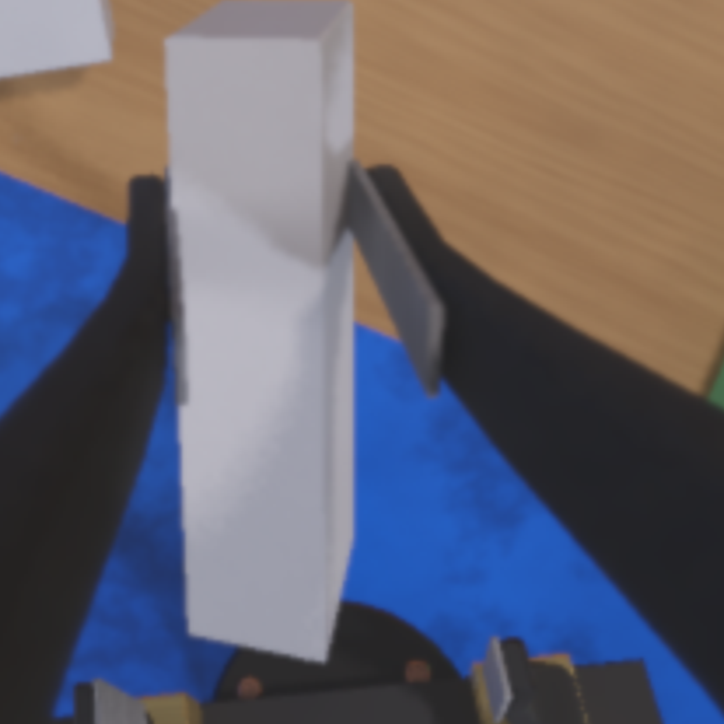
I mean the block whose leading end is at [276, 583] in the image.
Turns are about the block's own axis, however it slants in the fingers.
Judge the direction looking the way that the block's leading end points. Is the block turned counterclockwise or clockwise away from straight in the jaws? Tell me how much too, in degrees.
17.8° clockwise
